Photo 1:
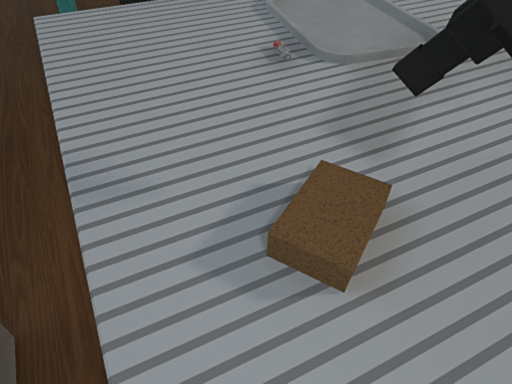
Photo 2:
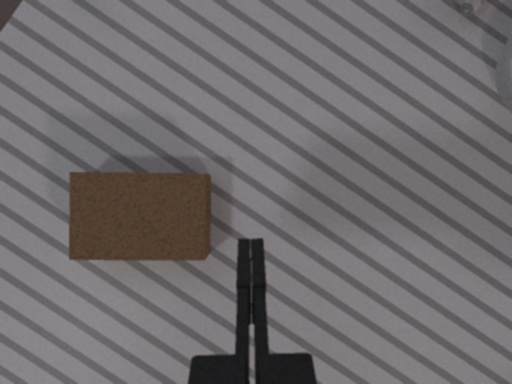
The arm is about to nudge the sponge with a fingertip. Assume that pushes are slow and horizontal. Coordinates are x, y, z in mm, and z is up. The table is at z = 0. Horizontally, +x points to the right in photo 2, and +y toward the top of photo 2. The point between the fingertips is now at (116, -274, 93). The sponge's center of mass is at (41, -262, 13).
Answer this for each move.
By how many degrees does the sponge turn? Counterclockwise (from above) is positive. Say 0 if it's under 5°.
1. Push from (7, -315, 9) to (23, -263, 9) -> -26
